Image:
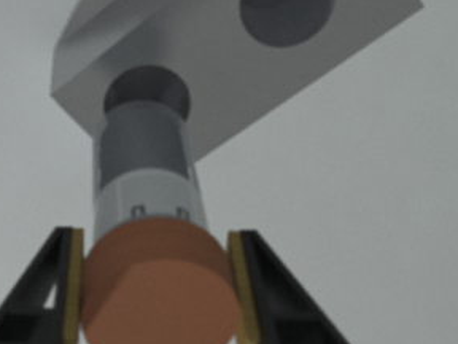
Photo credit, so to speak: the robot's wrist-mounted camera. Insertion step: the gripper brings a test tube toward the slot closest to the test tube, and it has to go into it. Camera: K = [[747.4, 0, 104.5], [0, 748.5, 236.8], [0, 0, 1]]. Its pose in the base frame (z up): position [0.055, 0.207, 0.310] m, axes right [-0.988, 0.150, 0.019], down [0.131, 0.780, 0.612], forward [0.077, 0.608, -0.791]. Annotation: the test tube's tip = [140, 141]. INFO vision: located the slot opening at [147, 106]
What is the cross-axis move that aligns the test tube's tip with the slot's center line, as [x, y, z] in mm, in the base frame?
[-2.5, 4.6, 0.0]
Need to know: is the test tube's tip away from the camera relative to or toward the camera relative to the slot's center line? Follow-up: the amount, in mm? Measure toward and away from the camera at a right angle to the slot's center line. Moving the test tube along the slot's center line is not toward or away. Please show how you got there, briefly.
Tip at [140, 141], slot at [147, 106]
Gap along the axis ≈ 23.6 mm
Pushed straight in, it lands at [134, 90]
Its miss has a component of 17.4 px toward the camera
Scale that way ≈ 3.84 px/mm
Offset = 17.4 / 3.84 = 4.5 mm
So: 4.5 mm toward
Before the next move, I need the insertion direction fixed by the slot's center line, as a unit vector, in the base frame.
[0.00, 0.00, -1.00]
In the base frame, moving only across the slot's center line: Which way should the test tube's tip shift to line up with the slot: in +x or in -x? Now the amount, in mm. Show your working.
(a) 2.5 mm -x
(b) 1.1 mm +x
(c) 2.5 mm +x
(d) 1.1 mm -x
Move right ≈ 2.5 mm, along [-1.00, 0.01, 0.00]
Move away from the camera ≈ 4.5 mm, along [0.01, 1.00, 0.00]
x: 2.5 × -1.0 + 4.5 × 0.01 = -2.5 mm
So: a
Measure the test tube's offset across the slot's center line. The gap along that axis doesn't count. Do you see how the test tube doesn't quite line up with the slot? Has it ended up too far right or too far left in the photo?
It's ended up too far left.
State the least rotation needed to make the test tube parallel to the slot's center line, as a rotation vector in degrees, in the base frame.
[0, 0, 0]
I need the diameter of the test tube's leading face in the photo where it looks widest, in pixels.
87
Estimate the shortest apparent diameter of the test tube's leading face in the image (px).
75
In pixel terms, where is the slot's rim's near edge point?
[142, 65]
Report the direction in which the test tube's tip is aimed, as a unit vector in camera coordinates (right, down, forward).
[-0.02, -0.61, 0.79]
